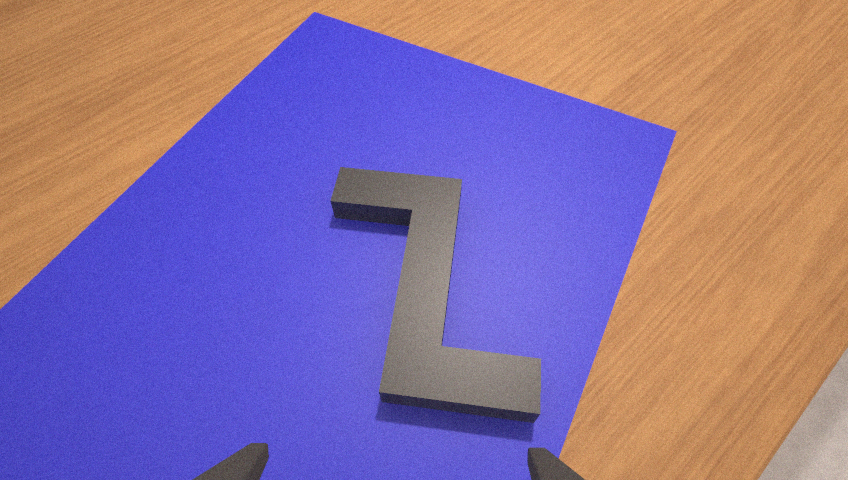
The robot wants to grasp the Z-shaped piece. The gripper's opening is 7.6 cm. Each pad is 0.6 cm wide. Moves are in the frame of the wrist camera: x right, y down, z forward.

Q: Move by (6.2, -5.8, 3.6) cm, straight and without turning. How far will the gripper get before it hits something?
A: All the way

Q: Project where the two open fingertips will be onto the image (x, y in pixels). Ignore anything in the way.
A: (468, 250) and (677, 252)

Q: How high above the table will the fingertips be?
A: 6.4 cm

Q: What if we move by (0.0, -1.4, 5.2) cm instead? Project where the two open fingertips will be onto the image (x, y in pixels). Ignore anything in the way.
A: (308, 360) and (500, 363)

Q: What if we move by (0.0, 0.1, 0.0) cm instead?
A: (268, 453) and (527, 457)

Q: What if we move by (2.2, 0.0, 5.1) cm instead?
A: (363, 397) and (557, 400)

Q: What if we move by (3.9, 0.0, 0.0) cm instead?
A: (402, 450) and (662, 455)
